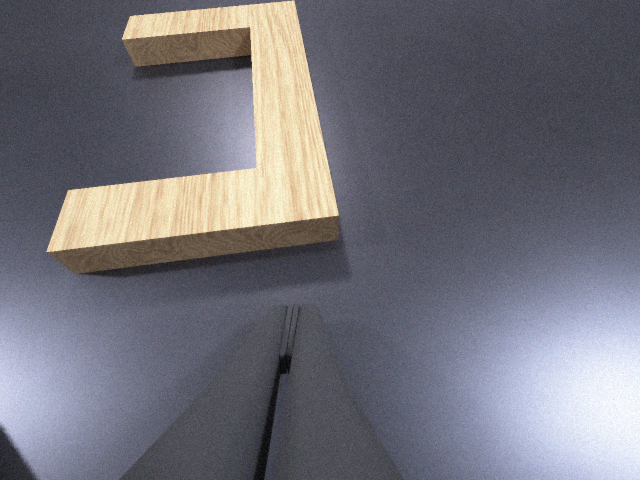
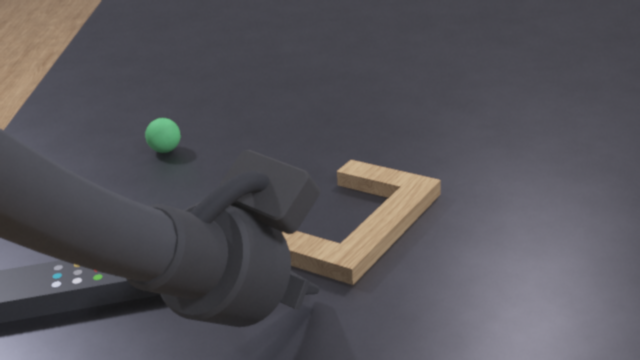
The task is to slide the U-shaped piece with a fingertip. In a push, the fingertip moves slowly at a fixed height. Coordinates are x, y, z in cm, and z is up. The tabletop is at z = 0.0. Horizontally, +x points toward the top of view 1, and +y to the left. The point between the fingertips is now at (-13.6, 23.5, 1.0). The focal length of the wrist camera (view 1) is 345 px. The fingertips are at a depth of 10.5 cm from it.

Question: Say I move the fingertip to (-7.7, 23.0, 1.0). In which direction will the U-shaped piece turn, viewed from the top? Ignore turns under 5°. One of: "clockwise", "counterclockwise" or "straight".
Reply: counterclockwise

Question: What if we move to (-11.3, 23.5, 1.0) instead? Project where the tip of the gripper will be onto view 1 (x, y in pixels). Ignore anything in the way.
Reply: (297, 245)

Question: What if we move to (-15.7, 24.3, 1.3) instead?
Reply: (260, 382)

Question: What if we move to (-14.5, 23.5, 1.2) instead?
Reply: (292, 335)
